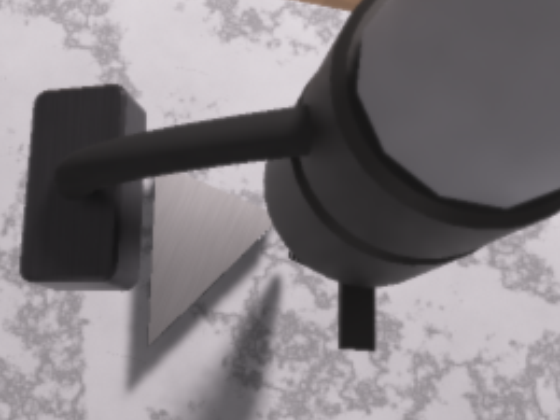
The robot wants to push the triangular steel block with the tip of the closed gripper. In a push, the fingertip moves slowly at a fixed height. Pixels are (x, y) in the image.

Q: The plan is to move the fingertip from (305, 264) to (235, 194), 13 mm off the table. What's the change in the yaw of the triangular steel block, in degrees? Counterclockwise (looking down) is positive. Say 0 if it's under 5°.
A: 32
